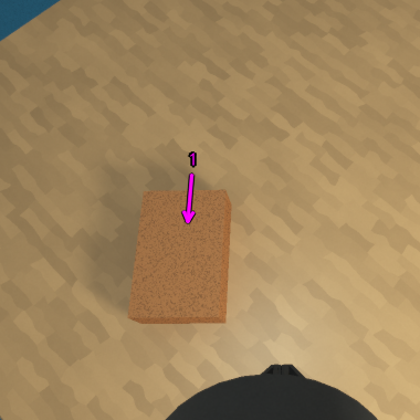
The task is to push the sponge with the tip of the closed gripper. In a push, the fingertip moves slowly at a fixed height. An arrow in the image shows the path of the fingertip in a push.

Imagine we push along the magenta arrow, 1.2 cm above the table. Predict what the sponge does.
It slides along with almost no turn.
